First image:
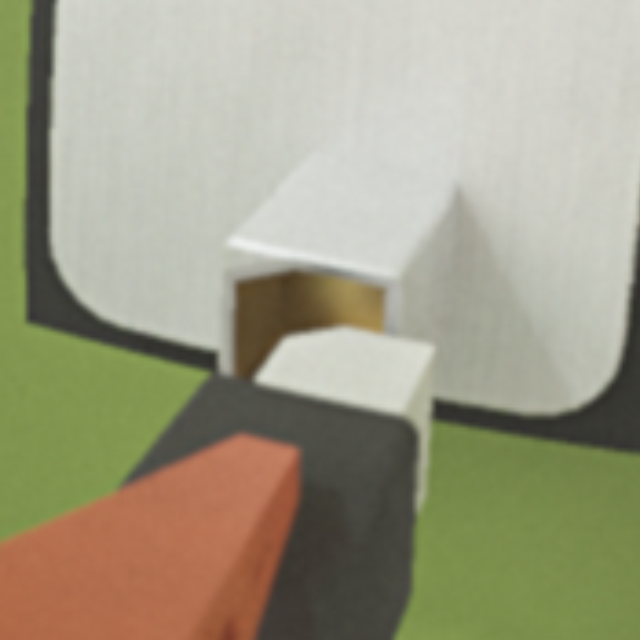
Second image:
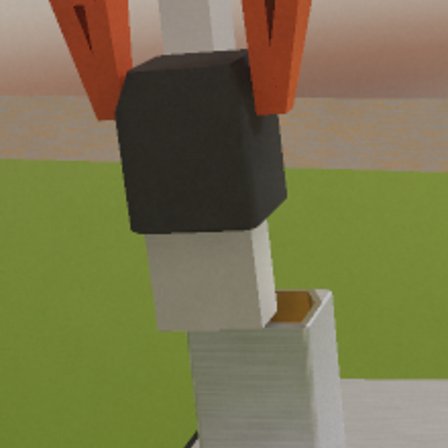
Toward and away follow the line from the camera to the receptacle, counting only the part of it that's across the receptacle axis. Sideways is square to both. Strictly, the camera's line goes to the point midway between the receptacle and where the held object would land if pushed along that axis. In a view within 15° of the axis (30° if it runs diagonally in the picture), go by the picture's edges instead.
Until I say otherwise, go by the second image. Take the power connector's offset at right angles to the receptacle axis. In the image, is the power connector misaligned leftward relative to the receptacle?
Yes
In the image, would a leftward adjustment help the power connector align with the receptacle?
No
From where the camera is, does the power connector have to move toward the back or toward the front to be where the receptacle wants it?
back
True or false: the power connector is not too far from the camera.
True
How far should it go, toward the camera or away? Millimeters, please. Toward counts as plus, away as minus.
-3.8 mm
